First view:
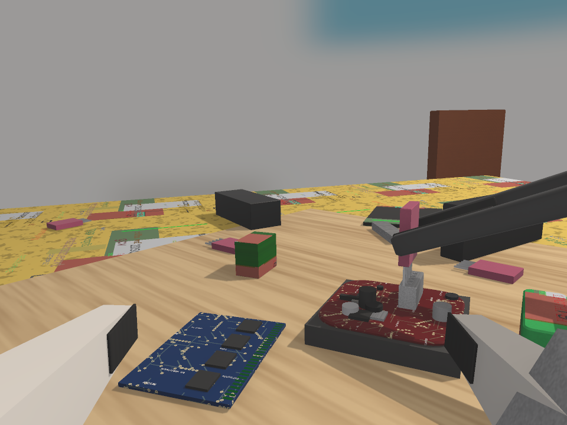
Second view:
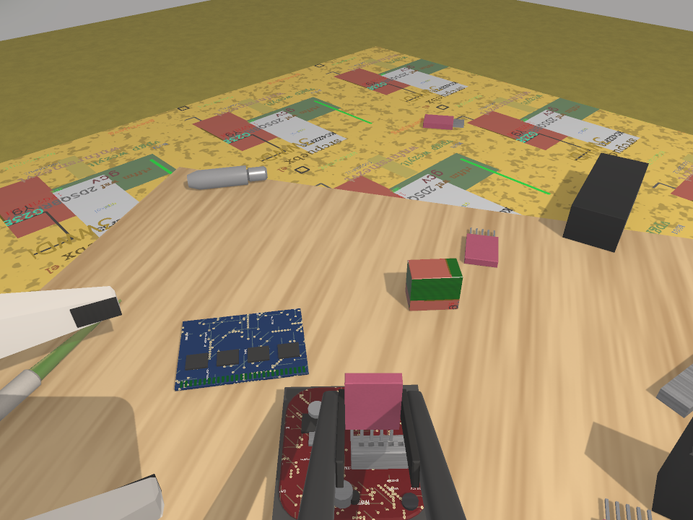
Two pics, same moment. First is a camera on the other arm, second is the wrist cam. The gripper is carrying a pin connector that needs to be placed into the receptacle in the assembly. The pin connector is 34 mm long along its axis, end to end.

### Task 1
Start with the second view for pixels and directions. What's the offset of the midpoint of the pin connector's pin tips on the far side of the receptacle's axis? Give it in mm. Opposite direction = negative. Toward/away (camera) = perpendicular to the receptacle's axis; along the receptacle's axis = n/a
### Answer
+1.1
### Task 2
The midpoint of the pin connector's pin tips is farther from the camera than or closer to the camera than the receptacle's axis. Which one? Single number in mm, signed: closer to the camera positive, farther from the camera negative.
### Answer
-1.1
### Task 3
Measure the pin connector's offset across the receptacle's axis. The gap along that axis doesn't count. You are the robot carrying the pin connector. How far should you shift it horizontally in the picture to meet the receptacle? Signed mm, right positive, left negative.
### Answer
+3.4 mm
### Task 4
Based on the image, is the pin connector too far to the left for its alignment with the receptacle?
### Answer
Yes
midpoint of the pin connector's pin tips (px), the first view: [407, 280]
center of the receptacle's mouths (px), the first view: [411, 278]
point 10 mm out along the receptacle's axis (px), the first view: [412, 256]
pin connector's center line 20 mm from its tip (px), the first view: [408, 236]
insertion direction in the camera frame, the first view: [0.02, 0.98, 0.21]
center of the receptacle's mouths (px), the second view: [381, 443]
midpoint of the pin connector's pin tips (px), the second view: [371, 440]
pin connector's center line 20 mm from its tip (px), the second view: [372, 405]
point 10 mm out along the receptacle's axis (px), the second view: [381, 426]
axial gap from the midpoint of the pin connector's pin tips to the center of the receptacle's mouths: 0.2 mm
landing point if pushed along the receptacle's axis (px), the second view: [371, 440]
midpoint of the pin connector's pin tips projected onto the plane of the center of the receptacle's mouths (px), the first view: [407, 280]
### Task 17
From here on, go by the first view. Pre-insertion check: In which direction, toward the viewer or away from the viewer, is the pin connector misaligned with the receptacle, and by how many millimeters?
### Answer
Toward the viewer, 3.0 mm
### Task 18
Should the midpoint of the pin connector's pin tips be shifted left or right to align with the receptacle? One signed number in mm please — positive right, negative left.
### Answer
+1.9
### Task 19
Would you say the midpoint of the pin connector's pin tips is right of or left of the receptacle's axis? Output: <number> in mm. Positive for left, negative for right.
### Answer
+1.9
